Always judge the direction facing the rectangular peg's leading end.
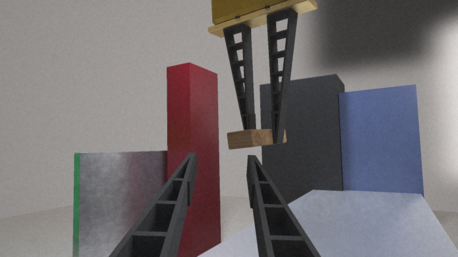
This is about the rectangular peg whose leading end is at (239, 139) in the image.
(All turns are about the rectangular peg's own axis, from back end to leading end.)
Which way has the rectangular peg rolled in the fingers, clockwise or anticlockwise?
Anticlockwise
